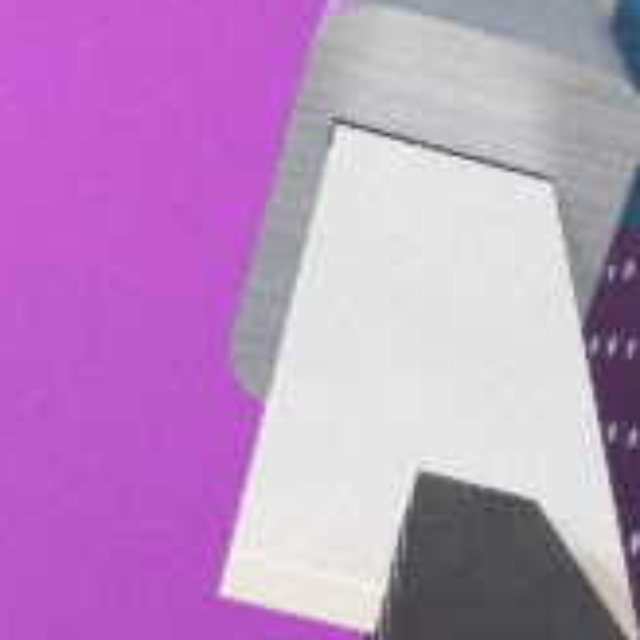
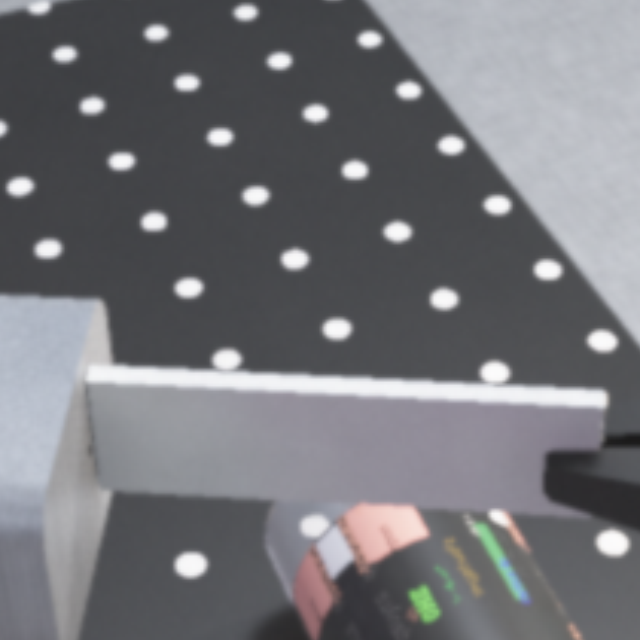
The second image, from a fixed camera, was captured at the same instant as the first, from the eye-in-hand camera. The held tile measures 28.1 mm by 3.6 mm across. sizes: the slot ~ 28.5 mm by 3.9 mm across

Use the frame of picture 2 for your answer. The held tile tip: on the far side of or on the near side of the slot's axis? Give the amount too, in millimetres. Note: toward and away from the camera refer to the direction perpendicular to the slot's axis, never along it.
0 mm
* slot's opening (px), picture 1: (441, 165)
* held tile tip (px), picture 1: (441, 166)
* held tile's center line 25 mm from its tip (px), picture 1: (440, 243)
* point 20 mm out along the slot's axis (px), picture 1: (440, 225)
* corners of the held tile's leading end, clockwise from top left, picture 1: (337, 123), (552, 182), (544, 208), (330, 149)
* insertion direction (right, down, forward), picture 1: [0.00, -0.27, 0.96]
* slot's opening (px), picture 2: (94, 429)
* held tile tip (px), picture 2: (94, 429)
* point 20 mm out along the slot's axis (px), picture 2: (203, 434)
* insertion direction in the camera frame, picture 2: [-0.99, -0.04, 0.10]
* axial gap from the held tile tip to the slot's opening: 0 mm
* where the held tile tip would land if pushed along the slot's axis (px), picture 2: (93, 429)
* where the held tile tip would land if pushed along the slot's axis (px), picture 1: (441, 166)
